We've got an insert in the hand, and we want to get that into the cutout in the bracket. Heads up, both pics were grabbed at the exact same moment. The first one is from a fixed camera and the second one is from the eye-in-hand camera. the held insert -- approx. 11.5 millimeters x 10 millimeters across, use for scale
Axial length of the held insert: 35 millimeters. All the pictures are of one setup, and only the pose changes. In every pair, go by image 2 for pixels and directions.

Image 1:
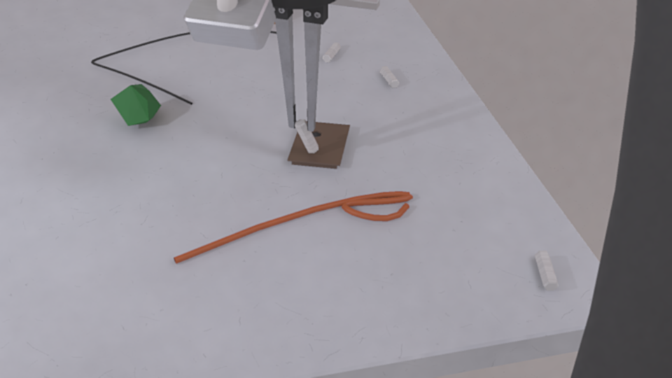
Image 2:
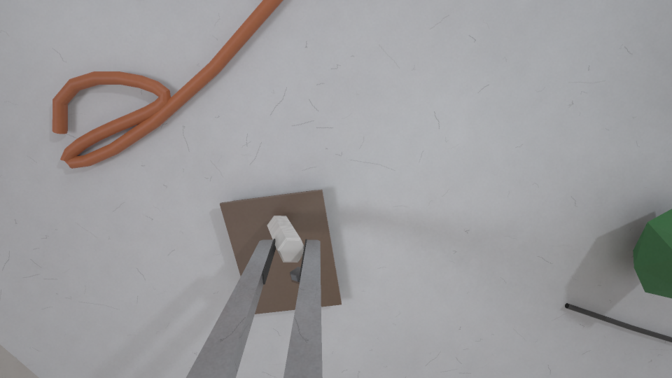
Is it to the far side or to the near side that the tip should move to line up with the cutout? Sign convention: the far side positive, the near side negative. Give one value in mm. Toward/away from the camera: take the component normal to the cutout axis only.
29.1
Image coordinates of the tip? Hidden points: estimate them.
[278, 225]

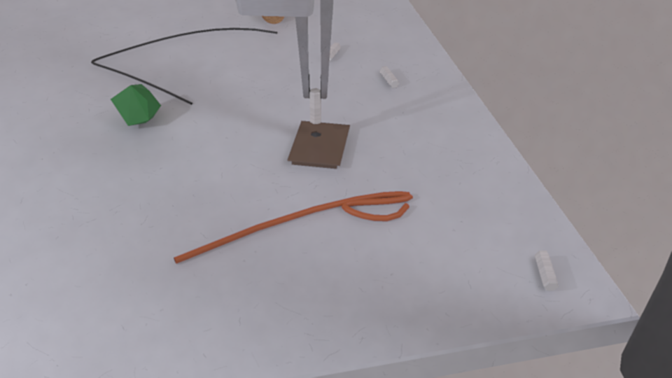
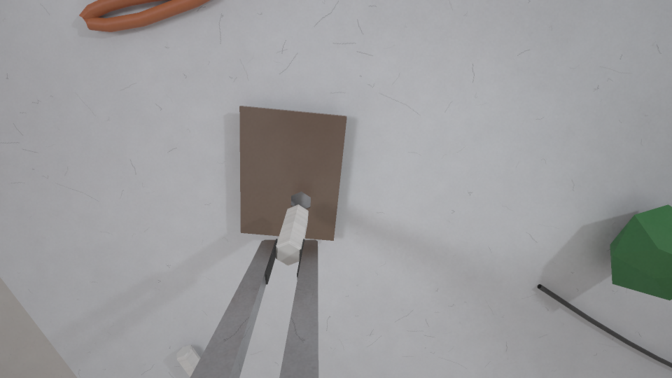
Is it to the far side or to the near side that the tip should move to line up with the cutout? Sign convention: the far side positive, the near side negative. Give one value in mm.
0.0
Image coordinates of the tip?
[297, 214]

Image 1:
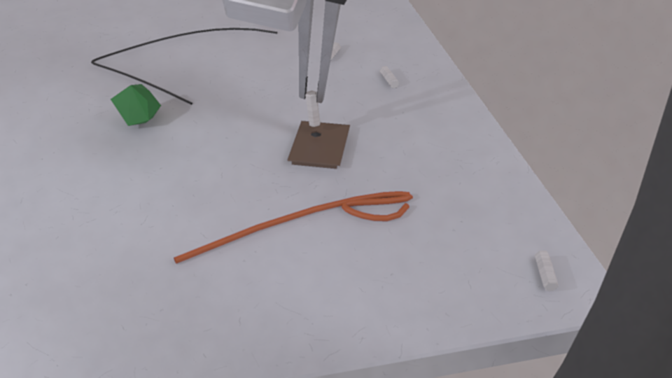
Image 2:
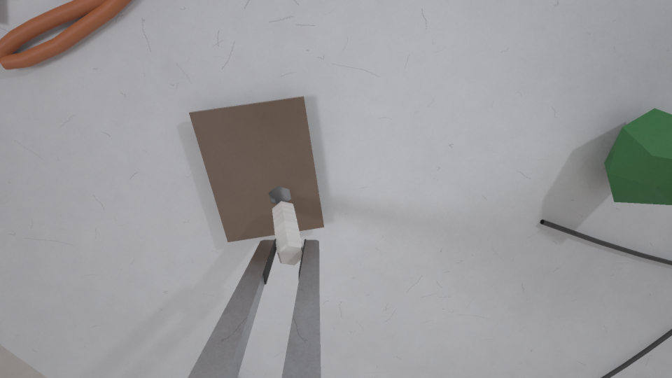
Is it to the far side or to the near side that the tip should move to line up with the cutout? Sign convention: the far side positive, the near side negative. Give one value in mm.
-3.0
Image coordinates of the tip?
[283, 210]

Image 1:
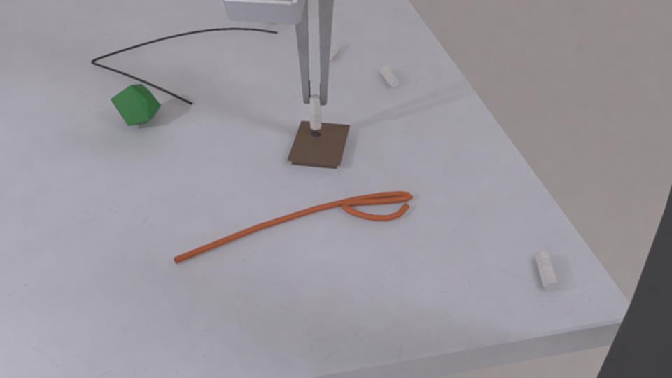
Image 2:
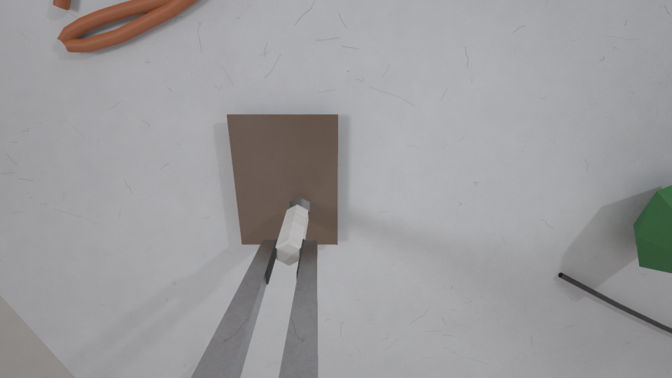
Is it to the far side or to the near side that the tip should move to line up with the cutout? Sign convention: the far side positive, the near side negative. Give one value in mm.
0.0
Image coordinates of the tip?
[297, 214]

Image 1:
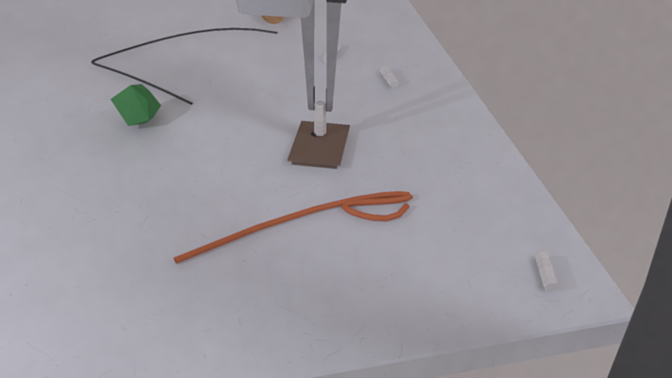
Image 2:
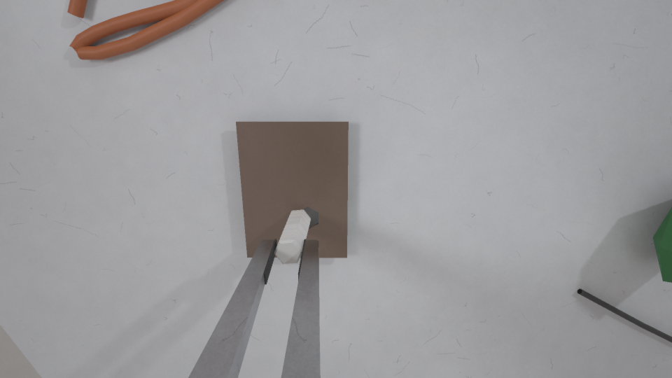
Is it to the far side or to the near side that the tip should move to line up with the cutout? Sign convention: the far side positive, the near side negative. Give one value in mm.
-1.1
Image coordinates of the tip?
[299, 219]
